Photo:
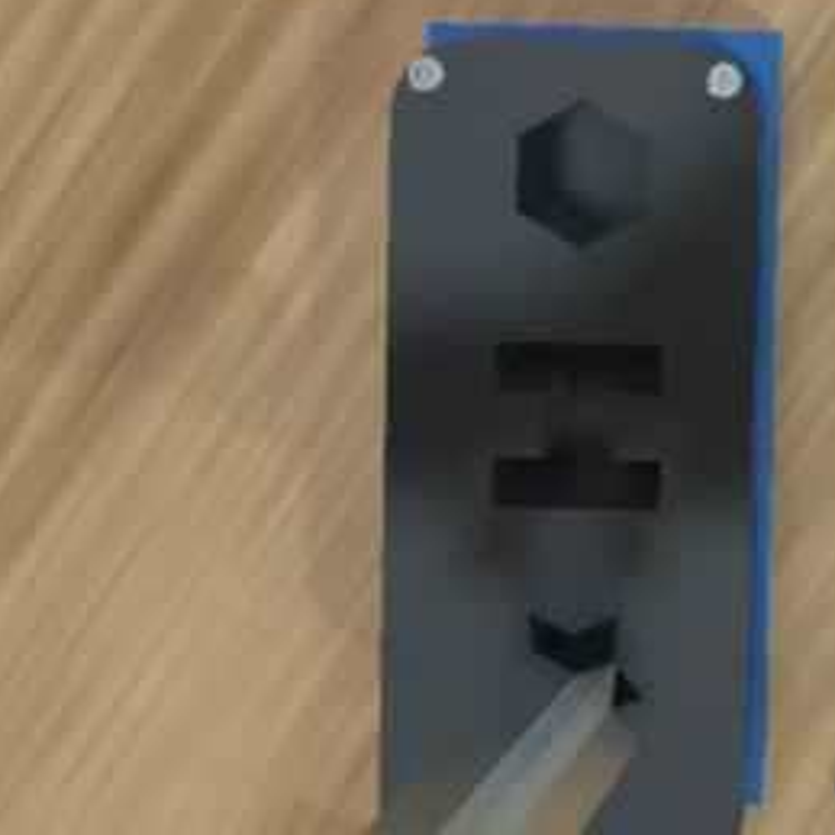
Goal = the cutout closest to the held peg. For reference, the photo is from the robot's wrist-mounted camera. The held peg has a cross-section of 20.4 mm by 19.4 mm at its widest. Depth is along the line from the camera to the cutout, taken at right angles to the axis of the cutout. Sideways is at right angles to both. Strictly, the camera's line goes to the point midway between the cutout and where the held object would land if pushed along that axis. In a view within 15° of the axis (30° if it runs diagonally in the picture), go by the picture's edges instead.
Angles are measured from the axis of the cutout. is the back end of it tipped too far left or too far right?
left
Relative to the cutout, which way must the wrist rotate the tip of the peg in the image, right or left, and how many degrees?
Left, 13 degrees
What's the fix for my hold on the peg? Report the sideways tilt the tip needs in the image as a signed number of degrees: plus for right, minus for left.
-13°
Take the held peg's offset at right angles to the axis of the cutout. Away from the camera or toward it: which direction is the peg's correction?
Toward the camera.
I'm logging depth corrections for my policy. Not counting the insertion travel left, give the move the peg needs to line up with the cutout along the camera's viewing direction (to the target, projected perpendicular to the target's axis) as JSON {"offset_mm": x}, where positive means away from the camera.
{"offset_mm": -3}
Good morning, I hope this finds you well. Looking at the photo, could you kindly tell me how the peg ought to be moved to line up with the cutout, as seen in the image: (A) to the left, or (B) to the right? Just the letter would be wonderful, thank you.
A
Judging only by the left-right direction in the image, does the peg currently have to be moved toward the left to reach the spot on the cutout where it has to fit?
Yes
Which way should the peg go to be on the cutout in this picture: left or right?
left
